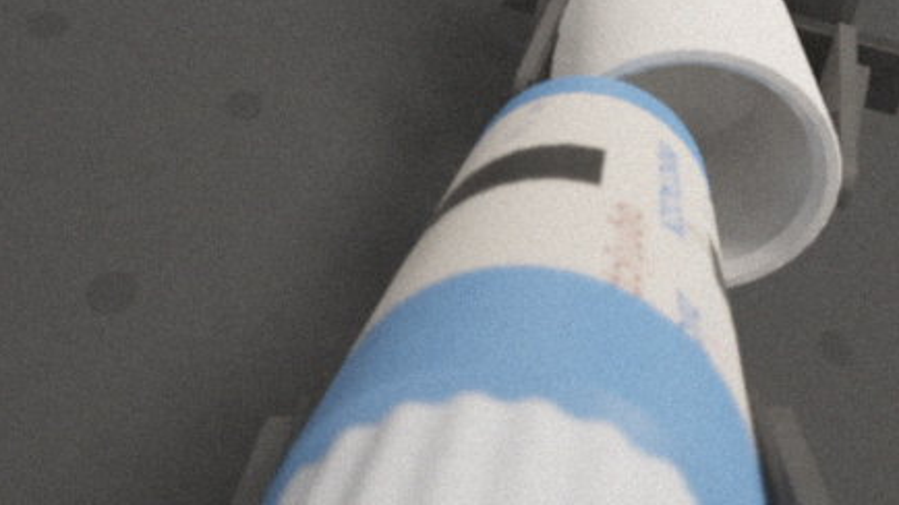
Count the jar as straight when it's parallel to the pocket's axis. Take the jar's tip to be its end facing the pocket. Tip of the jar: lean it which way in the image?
Left

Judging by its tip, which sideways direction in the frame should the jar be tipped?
Left

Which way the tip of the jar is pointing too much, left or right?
It points too much to the right.

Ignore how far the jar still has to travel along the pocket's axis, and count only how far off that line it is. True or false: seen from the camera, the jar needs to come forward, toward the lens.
False

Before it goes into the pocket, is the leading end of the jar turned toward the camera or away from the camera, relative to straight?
away

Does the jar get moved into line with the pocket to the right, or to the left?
right

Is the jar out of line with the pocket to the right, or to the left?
left

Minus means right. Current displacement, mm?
17.6 mm
